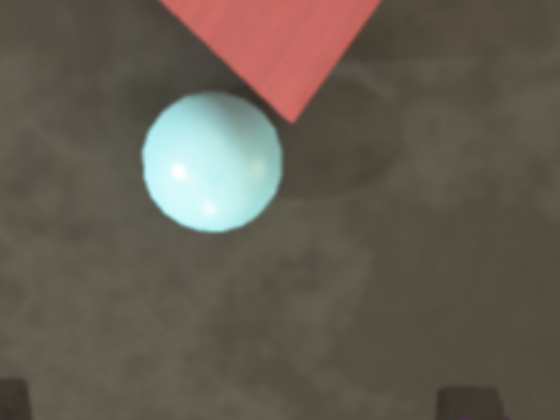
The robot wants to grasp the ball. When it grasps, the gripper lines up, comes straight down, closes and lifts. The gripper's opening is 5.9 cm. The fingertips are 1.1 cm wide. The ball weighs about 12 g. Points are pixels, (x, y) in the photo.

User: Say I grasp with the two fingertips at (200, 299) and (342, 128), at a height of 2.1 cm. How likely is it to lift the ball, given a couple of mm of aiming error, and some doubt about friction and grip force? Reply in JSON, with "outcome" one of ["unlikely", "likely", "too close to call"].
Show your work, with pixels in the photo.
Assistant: Way in: clear.
The fingers overlap it by 0.6 cm from their tips.
They only catch its edge, so the first finger pushes it aside.
Answer: {"outcome": "unlikely"}
